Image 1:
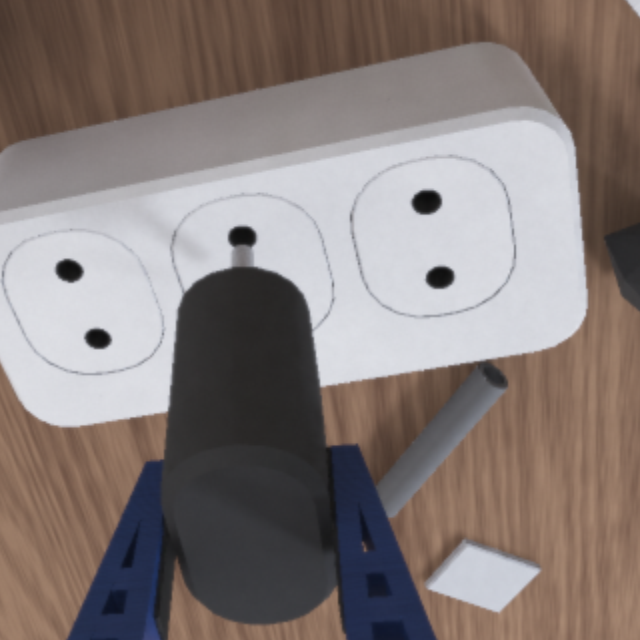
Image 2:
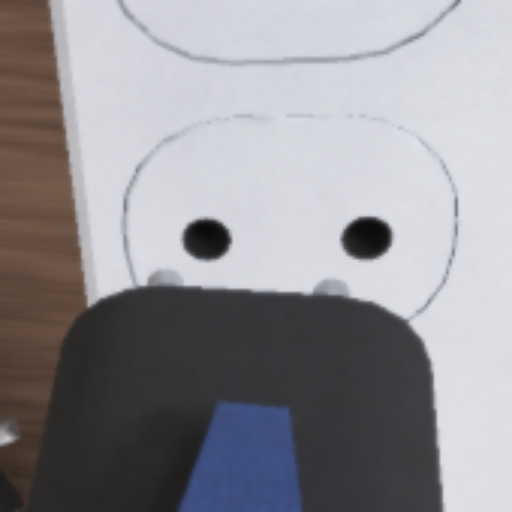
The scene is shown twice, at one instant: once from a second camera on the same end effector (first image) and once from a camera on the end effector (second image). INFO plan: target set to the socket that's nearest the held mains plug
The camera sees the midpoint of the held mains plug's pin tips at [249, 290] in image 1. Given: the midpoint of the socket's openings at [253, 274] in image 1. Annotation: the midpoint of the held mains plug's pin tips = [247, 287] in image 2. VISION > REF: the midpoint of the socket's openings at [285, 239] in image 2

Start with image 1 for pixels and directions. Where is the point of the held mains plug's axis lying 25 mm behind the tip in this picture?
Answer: [250, 386]

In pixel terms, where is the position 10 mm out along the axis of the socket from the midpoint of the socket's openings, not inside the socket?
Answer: [252, 305]

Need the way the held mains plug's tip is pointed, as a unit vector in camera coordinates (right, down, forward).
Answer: [0.01, -0.50, 0.86]

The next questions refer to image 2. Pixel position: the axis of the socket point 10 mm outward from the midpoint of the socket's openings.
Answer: [280, 289]

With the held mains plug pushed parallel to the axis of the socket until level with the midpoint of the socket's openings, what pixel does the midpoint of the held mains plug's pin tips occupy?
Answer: [254, 237]

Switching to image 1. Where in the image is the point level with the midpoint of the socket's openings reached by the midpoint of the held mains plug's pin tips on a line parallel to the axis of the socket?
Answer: [250, 259]

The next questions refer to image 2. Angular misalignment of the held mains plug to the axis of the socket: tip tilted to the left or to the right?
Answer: Left

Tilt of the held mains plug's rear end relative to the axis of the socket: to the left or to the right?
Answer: Right

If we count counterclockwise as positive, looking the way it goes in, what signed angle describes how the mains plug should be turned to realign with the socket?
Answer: 5.5°
